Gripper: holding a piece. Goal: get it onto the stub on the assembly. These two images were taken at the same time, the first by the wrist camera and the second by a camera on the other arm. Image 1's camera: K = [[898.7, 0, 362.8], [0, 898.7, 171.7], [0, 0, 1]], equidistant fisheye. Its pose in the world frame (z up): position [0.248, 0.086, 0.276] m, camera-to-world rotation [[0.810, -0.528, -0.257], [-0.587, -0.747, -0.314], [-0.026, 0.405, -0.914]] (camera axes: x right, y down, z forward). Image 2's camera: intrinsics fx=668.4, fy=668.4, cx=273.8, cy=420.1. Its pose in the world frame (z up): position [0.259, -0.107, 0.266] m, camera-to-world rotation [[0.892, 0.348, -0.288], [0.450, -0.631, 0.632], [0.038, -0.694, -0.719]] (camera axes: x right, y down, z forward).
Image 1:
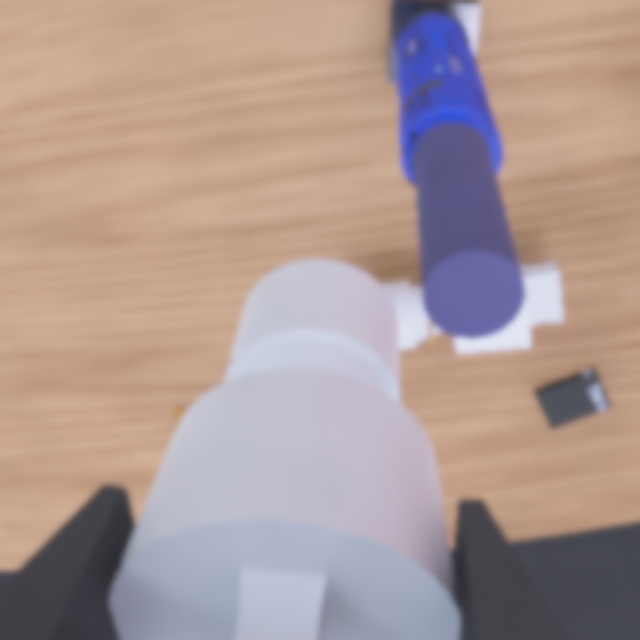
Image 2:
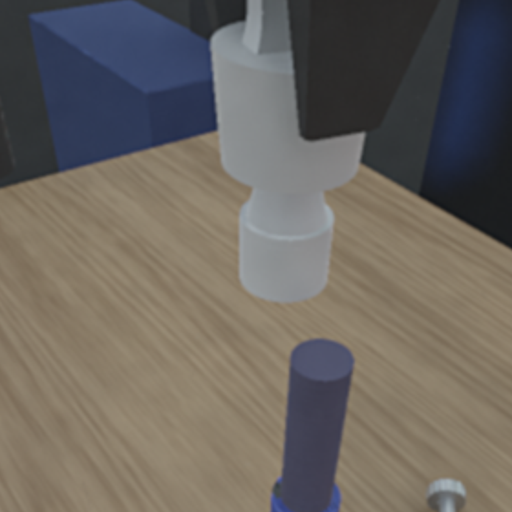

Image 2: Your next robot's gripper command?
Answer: Shift the piece 12.0 mm right and 20.5 mm closer to the camera. Then slide it straight on.
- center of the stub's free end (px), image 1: (474, 296)
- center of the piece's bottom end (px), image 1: (320, 326)
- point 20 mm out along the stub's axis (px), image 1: (485, 371)
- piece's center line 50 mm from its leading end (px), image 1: (289, 586)
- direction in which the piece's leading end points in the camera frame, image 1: [0.03, -0.41, 0.91]
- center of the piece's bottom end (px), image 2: (283, 277)
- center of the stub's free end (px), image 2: (322, 358)
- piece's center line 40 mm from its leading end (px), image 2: (291, 126)
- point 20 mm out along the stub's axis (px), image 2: (329, 294)
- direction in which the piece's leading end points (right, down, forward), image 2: [-0.04, 0.69, 0.72]
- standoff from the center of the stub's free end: 10.0 mm
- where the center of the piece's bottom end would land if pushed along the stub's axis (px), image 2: (281, 307)
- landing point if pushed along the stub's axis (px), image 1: (324, 291)
